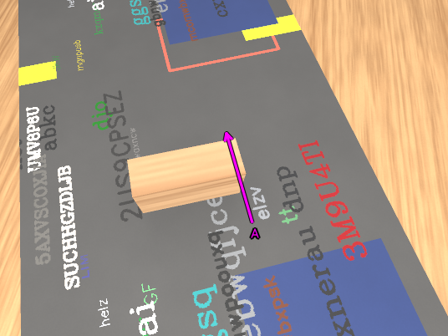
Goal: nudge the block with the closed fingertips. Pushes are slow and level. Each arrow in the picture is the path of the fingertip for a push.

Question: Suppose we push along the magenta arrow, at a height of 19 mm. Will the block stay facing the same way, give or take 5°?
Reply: No
